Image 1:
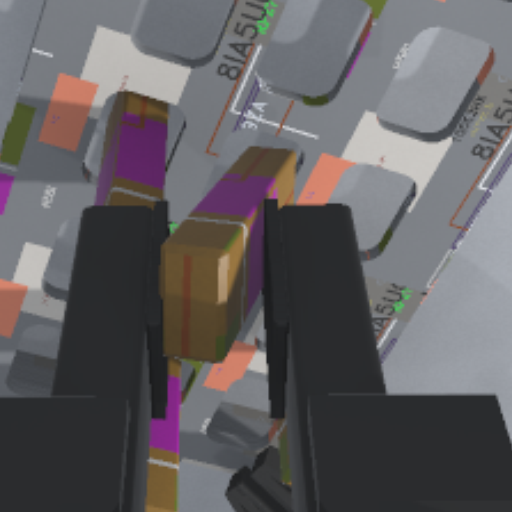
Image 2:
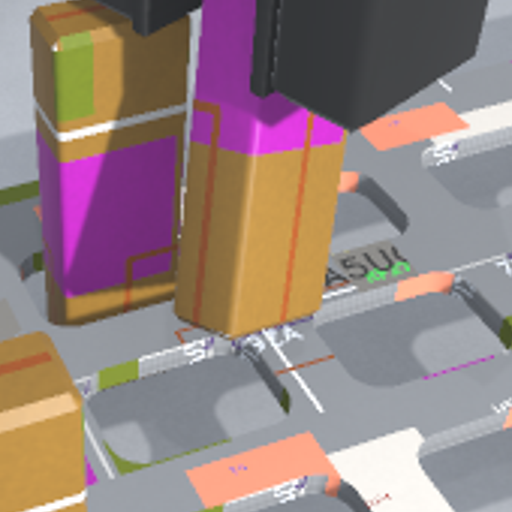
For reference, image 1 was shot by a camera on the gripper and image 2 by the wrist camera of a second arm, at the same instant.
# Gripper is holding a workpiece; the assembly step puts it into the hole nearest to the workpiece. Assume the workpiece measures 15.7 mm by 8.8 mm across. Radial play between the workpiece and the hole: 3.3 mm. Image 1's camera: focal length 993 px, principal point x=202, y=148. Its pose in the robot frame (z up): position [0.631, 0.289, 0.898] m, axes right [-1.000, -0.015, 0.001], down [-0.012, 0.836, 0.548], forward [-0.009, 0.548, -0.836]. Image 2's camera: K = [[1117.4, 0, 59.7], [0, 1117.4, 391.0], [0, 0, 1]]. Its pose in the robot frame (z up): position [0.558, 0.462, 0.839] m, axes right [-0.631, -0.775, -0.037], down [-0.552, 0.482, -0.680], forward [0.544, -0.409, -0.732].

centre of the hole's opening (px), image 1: x=250, y=180
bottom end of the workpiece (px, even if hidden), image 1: x=270, y=189
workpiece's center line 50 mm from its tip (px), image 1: x=200, y=293
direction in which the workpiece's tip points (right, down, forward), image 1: [0.25, -0.23, 0.94]
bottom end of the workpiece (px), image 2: x=246, y=318
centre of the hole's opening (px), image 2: x=186, y=396
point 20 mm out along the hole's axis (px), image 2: x=195, y=265
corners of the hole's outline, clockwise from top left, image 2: x=73, y=377, x=242, y=327, x=304, y=415, x=122, y=472
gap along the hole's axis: 10.8 mm
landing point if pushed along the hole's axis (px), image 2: x=239, y=385
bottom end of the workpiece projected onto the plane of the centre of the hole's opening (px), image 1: x=267, y=155
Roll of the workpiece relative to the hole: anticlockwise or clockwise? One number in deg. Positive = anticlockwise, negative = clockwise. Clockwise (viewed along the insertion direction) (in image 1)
21
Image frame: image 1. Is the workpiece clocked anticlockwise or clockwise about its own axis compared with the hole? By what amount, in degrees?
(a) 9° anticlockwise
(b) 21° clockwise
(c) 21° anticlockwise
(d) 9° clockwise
c
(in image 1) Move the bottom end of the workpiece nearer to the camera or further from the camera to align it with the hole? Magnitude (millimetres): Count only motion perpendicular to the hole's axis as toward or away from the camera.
further, 5.5 mm
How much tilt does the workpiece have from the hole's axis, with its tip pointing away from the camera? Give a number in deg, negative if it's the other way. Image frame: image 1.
21
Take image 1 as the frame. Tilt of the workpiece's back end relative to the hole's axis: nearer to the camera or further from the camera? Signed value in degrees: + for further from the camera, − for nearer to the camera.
-21
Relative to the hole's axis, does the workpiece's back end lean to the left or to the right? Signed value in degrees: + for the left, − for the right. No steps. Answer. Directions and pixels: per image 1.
12
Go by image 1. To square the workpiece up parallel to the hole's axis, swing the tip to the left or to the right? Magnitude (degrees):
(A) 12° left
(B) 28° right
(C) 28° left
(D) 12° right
A
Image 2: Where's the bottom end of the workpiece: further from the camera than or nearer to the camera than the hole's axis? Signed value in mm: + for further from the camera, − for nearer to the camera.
2.5
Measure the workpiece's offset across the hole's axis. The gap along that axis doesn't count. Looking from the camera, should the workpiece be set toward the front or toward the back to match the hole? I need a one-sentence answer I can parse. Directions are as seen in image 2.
It should be set toward the front.
